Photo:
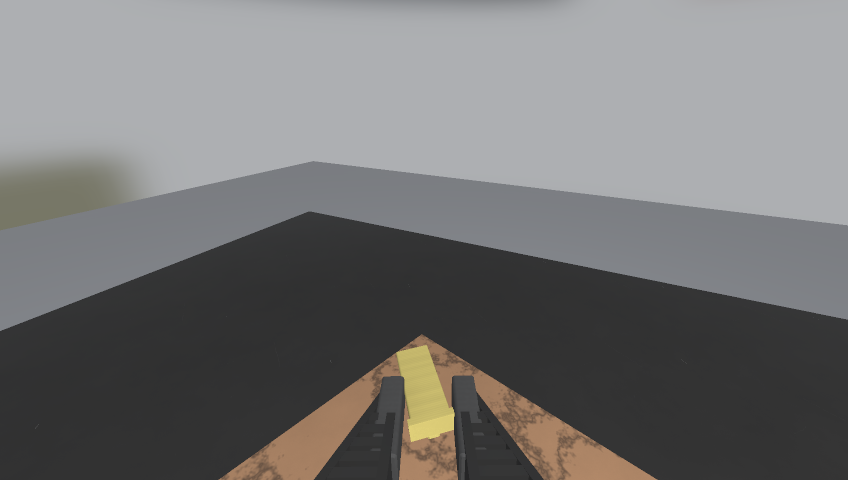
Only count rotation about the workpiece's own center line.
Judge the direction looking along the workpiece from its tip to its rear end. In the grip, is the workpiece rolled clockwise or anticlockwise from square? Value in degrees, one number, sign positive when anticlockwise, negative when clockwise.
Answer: -6
